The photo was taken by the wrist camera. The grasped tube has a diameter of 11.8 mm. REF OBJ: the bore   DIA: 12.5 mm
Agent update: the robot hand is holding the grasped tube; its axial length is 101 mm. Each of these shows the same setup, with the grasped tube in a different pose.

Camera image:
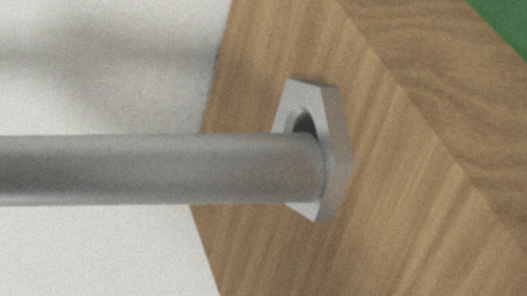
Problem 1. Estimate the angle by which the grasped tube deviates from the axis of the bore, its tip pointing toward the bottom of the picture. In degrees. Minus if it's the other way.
0

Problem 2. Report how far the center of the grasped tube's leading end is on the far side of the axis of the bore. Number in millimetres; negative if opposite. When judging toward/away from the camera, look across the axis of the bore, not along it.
-3

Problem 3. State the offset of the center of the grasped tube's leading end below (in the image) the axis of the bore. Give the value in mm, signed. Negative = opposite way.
3

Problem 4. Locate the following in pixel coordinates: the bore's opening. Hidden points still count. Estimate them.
x=299, y=147

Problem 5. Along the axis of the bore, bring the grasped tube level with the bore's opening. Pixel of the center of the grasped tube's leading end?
x=309, y=167

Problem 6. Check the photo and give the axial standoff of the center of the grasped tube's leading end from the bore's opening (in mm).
0

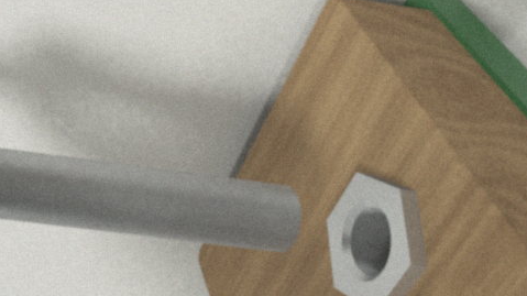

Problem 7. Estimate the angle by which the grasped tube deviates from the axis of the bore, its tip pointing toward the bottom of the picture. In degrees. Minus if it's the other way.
0

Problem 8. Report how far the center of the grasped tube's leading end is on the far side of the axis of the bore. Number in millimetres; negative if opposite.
-2

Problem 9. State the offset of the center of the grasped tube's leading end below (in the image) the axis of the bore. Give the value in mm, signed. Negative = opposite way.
-2

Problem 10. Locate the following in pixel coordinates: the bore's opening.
x=365, y=240

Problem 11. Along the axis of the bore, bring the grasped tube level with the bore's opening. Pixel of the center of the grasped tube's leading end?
x=373, y=229

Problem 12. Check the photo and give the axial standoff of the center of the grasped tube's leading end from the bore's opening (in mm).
18

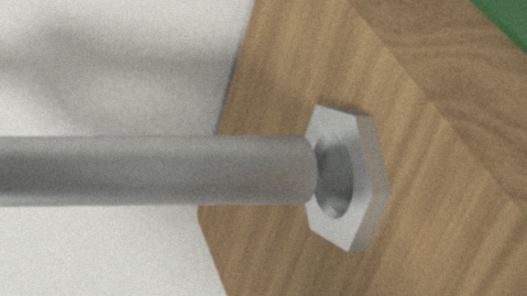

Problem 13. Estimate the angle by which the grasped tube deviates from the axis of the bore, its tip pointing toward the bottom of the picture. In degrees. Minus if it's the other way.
1

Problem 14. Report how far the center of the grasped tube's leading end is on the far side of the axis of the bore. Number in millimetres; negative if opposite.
1

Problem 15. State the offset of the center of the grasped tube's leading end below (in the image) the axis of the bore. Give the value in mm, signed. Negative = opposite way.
-1

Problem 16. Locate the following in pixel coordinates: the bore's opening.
x=331, y=175

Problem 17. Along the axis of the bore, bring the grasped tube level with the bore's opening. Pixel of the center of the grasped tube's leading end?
x=326, y=168

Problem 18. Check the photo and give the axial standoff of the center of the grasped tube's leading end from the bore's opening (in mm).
5

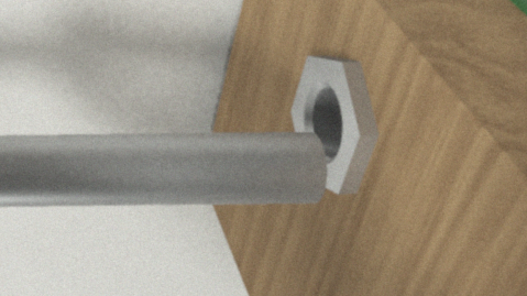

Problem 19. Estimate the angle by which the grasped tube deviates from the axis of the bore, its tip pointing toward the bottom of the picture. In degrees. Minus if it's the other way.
1

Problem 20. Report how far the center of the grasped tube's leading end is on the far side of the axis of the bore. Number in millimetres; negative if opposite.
-8

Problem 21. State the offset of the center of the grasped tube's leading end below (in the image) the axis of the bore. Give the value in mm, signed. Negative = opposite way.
8

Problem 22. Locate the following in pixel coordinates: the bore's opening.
x=322, y=122

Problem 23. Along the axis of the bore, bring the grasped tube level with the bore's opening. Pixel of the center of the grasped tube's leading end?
x=347, y=166

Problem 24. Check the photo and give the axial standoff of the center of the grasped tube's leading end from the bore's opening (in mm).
6

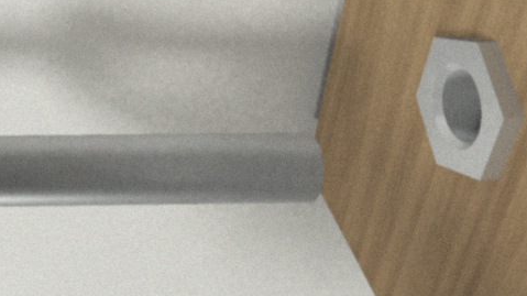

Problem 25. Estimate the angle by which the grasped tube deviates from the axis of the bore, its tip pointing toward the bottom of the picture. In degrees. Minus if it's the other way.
4

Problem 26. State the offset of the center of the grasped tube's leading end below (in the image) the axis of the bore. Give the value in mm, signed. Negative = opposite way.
8

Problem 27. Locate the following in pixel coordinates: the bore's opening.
x=455, y=106

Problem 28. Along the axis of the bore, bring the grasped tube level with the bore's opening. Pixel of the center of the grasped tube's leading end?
x=462, y=154

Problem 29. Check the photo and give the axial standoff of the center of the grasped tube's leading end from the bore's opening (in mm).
26

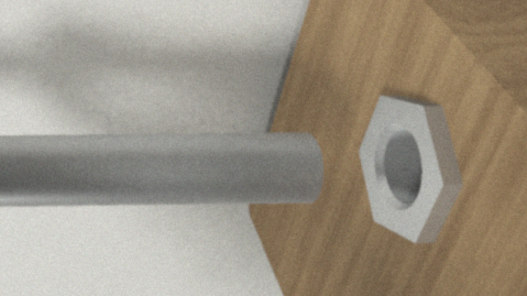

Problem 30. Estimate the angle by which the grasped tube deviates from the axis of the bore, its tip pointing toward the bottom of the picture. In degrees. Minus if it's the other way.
0

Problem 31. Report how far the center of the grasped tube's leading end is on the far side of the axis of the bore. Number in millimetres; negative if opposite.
0

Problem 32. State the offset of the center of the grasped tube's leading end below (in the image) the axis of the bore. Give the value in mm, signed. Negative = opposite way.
0

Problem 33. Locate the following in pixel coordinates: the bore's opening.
x=397, y=166

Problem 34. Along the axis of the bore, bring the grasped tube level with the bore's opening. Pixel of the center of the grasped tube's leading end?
x=397, y=166

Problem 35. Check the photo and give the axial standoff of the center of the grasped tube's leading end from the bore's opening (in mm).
16

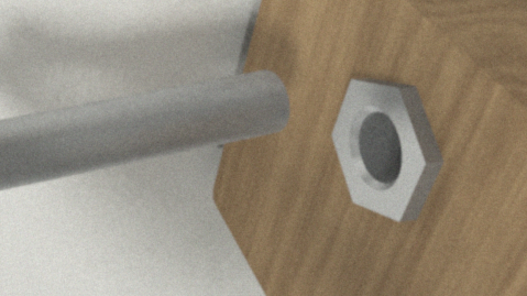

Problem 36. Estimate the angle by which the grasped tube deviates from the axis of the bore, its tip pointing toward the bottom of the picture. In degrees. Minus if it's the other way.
-5

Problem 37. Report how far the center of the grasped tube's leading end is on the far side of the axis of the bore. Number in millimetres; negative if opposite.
11

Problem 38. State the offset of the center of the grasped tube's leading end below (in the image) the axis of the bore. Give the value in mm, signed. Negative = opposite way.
-10

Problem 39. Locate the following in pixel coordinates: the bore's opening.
x=374, y=148

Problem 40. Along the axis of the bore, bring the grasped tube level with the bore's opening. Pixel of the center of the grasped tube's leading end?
x=329, y=95

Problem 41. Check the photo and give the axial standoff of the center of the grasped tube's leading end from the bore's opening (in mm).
12

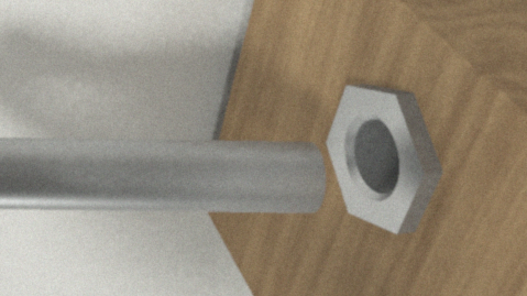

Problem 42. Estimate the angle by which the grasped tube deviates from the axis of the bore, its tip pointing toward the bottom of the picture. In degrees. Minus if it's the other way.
7

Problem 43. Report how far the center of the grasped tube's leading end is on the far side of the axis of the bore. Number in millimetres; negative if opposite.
2

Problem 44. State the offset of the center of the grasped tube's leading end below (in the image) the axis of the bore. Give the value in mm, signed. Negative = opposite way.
2

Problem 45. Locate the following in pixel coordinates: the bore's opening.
x=370, y=157

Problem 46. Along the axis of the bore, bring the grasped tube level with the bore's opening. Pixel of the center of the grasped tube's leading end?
x=365, y=171

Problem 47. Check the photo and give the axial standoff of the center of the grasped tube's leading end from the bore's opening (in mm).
10
